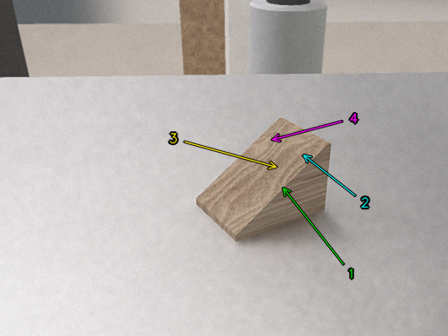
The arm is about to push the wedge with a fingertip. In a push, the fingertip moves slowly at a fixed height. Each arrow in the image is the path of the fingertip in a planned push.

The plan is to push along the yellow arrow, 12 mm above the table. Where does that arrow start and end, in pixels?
From (184, 141) to (276, 166)

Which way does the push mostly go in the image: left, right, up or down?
right

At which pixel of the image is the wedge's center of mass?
(272, 181)

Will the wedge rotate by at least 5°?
Yes.
